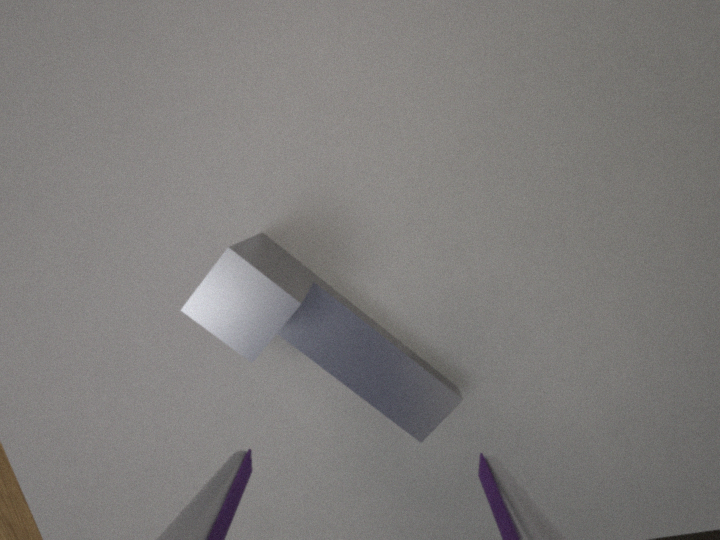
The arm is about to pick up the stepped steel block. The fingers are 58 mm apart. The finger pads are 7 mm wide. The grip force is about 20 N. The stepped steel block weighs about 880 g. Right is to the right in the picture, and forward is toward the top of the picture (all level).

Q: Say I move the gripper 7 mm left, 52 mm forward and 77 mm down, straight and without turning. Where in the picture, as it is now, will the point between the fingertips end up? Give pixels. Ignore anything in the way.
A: (349, 227)

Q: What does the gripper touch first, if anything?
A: Nothing
